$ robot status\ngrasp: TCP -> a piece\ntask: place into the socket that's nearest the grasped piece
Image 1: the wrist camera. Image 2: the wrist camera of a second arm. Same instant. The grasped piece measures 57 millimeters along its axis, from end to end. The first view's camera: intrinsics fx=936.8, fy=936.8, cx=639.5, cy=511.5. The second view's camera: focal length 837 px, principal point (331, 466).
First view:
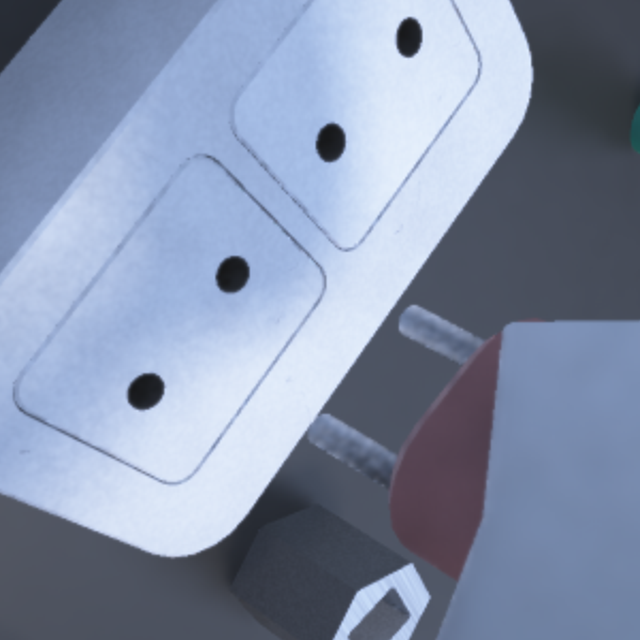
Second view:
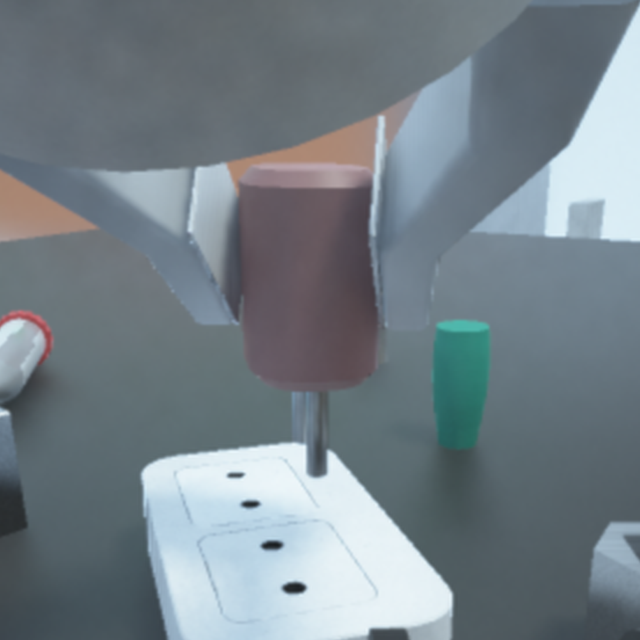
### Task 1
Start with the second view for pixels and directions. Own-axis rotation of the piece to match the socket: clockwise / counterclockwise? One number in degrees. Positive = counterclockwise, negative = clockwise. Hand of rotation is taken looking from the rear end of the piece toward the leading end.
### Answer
6
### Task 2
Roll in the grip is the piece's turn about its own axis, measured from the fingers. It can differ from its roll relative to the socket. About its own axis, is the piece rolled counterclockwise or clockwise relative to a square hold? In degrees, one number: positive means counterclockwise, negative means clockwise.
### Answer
18
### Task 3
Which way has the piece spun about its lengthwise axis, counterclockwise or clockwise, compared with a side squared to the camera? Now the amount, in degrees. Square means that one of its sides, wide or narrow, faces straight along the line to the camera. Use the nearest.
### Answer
Counterclockwise, 9°
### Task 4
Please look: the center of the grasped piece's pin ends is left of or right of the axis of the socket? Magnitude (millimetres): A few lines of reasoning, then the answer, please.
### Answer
Leading end at (309, 458), socket at (282, 565)
Gap along the axis ≈ 20.0 mm
Pushed straight in, it lands at (311, 543)
Its miss has a component of 28.8 px right
Scale that way ≈ 4.72 px/mm
Offset = 28.8 / 4.72 = 6.1 mm
=> Right, 6.1 mm
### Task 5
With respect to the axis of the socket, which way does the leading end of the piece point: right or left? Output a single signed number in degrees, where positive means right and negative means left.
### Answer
-1
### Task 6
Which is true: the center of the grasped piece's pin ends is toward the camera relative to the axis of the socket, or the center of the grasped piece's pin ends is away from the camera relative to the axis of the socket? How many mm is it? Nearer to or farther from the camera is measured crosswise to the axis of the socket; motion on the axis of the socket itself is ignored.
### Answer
Away, 9.6 mm
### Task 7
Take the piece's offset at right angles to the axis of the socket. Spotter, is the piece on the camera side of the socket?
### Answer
No
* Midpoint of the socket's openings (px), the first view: (190, 332)
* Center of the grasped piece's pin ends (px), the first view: (364, 372)
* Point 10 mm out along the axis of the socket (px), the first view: (240, 361)
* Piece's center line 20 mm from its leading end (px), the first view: (478, 436)
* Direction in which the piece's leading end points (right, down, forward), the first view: [-0.82, -0.45, 0.35]
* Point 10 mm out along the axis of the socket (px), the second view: (281, 522)
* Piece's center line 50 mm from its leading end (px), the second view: (308, 208)
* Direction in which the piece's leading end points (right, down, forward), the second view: [-0.01, 0.93, 0.38]
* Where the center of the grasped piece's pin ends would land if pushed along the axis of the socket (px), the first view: (262, 317)
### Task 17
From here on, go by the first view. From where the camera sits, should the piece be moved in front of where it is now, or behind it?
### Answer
in front
